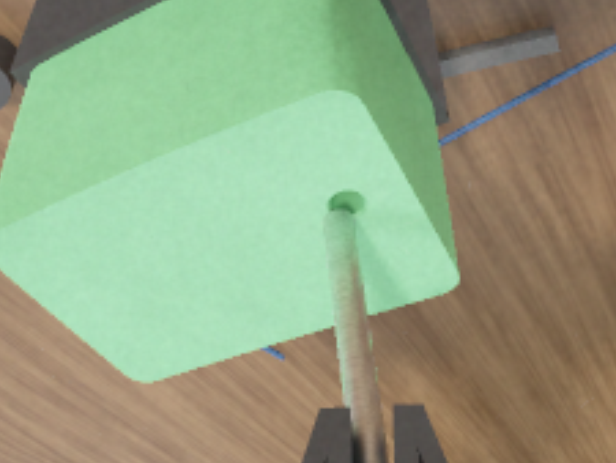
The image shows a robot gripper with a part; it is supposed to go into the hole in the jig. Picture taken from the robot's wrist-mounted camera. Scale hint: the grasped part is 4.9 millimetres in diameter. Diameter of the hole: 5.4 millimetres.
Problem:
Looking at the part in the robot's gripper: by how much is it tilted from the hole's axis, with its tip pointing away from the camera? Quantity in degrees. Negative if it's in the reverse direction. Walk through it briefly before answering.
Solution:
If it were straight, the part would be seen about 47° from end-on
It's seen about 48° from end-on
Its back end leans 48 - 47 = 1° away from the camera, so its tip points toward the camera
Final answer: -1
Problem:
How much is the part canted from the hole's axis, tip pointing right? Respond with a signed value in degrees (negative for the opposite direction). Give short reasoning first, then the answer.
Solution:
Tip at (337, 217)
30 mm back along its center line: (359, 380)
If it were straight, that would be at (345, 380)
The difference has a component of 14.1 px right
At about 7.4 px/mm, that's 14.1 / 7.4 = 1.9 mm
Its back end leans asin(1.9 / 30) = 4° that way, so its tip points left
Final answer: -4
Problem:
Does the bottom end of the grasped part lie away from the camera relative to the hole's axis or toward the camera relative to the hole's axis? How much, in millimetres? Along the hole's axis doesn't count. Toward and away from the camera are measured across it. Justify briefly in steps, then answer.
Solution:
Tip at (337, 217), hole at (347, 204)
Gap along the axis ≈ 0.3 mm
Pushed straight in, it lands at (337, 215)
Its miss has a component of 10.5 px away from the camera
Scale that way ≈ 4.45 px/mm
Offset = 10.5 / 4.45 = 2.4 mm
Final answer: 2.4 mm away
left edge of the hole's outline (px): (330, 205)
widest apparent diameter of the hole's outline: 35 px
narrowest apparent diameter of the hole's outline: 24 px
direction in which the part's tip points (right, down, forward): [-0.12, -0.87, 0.47]
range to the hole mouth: 13.9 cm
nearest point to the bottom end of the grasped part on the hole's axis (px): (347, 206)
